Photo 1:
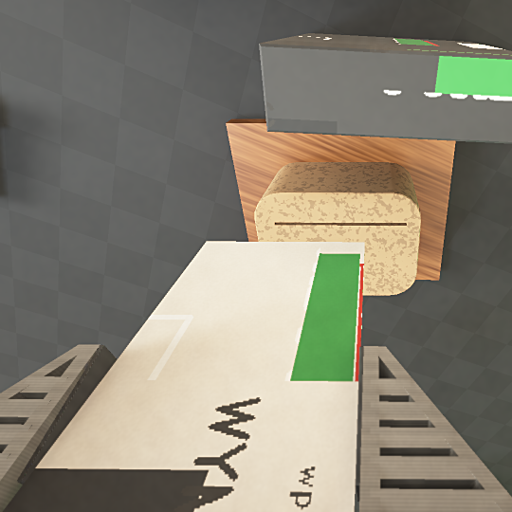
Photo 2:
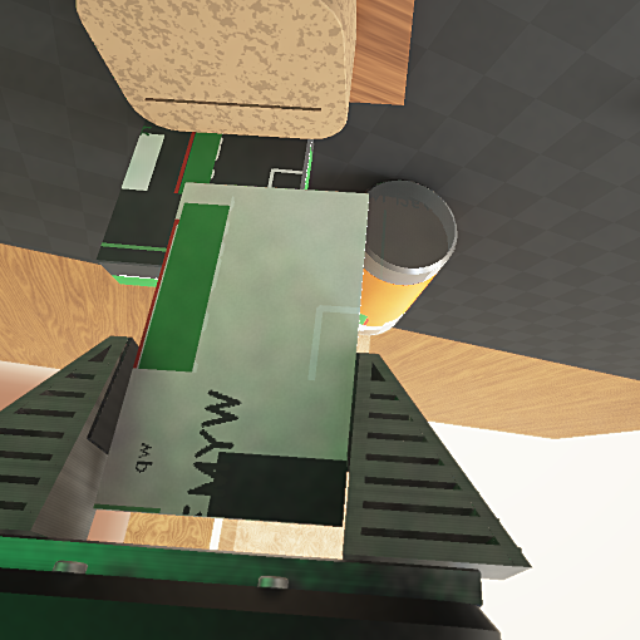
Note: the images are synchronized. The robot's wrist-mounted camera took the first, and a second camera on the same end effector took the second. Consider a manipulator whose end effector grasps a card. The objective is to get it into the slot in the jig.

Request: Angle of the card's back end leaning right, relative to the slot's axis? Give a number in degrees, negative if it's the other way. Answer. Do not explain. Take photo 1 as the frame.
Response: 0

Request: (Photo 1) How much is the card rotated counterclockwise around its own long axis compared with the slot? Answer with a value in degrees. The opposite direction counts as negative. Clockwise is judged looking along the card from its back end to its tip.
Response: 0

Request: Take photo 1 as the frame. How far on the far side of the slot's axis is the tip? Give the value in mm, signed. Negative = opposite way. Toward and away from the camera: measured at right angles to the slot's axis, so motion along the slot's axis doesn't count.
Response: -1.5
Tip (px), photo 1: x=285, y=242
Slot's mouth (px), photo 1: x=340, y=224
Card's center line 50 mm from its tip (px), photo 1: x=238, y=361
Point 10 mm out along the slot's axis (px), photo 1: x=338, y=236
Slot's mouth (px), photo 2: x=232, y=104
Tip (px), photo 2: x=277, y=188
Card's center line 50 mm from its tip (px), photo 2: x=247, y=354
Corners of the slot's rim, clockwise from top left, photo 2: x=146, y=97, x=317, y=107, x=318, y=111, x=148, y=100
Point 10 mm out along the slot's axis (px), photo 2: x=225, y=129
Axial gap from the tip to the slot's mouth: 25.1 mm
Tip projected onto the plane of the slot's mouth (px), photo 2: x=289, y=123
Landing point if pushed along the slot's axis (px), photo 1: x=298, y=209
